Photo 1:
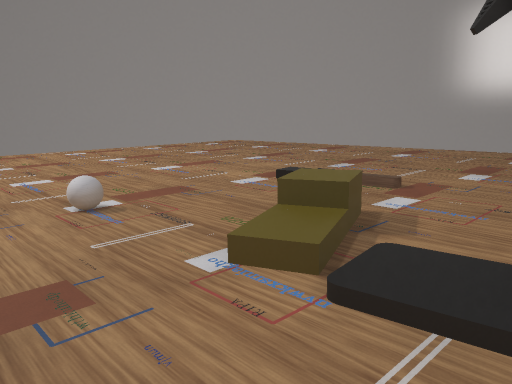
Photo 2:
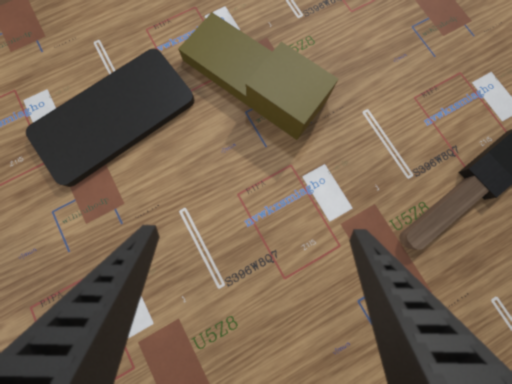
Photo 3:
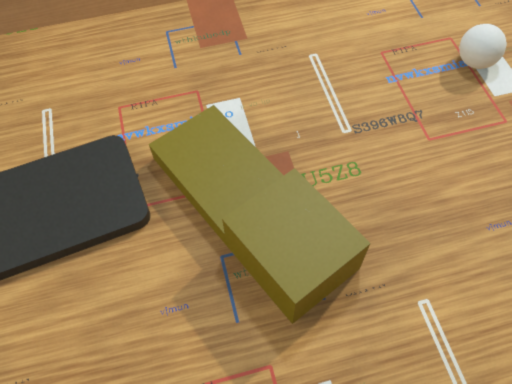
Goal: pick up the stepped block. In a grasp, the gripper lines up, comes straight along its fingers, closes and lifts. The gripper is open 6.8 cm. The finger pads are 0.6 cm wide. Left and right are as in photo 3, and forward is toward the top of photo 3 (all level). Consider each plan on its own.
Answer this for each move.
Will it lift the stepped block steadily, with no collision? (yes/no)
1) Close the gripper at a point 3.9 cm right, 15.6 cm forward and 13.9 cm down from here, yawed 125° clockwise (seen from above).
yes
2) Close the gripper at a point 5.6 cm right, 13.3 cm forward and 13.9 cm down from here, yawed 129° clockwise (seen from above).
yes
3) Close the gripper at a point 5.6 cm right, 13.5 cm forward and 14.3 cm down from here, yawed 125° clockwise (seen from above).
yes
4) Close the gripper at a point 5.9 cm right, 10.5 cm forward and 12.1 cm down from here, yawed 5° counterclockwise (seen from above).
no
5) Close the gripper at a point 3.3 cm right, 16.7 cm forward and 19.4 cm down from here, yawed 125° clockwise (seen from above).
no
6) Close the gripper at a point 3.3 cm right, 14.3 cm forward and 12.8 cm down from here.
no
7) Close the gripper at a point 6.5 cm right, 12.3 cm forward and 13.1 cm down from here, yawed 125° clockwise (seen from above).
yes
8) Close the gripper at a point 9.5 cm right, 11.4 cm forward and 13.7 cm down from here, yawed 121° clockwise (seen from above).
no
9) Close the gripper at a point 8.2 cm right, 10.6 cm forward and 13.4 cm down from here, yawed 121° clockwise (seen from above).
yes
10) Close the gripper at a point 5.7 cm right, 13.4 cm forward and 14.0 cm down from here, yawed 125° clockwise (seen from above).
yes
